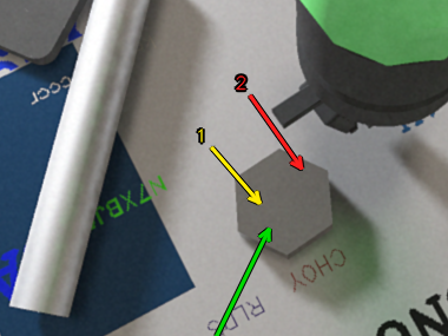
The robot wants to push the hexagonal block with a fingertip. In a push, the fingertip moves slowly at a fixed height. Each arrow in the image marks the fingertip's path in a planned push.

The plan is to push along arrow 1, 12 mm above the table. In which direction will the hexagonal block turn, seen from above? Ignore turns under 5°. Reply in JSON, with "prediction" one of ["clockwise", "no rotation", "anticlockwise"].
{"prediction": "anticlockwise"}
